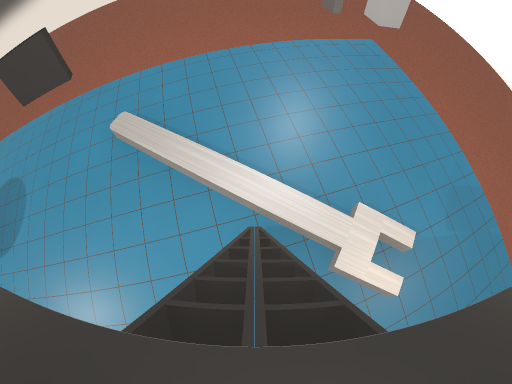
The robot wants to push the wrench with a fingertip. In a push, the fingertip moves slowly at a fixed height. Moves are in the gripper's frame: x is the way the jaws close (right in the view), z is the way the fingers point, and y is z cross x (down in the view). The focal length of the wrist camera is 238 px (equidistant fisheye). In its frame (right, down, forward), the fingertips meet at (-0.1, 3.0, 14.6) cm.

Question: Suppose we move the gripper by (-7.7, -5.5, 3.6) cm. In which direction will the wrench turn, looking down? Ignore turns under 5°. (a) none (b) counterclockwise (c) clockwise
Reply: a

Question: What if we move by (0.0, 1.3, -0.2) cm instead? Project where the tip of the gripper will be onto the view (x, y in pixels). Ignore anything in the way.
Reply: (254, 260)
